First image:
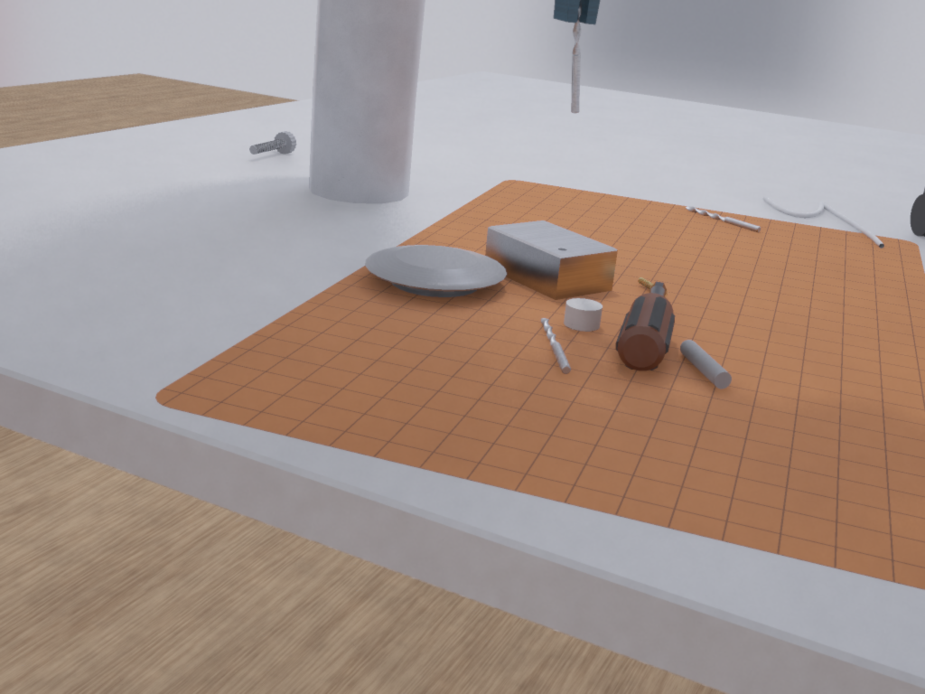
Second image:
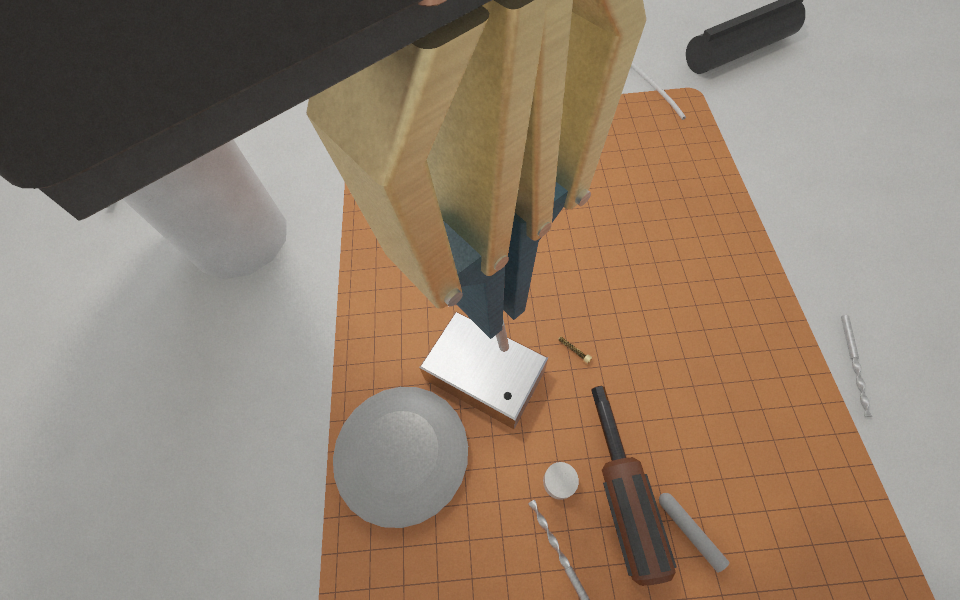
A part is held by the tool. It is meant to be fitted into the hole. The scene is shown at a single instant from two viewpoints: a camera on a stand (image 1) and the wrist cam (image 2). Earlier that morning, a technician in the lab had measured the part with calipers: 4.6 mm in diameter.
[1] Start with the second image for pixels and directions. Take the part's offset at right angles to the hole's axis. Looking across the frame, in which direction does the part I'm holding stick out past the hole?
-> To the left.
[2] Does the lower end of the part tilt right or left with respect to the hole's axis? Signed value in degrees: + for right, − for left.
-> 5
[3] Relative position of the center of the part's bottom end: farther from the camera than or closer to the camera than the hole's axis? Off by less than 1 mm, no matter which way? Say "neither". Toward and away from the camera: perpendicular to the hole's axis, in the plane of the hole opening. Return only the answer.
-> neither
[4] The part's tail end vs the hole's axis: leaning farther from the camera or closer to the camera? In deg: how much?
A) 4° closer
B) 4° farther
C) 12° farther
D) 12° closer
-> A
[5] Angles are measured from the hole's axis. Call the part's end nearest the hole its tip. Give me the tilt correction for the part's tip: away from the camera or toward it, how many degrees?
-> Toward the camera, 4°
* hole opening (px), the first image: [562, 249]
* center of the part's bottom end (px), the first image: [575, 112]
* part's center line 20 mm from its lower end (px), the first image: [575, 75]
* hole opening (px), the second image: [507, 395]
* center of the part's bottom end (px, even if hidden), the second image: [504, 347]
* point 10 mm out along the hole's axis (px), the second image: [507, 391]
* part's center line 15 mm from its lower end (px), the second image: [501, 336]
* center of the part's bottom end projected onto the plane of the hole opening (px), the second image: [503, 395]
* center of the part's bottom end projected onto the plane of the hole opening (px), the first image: [558, 248]
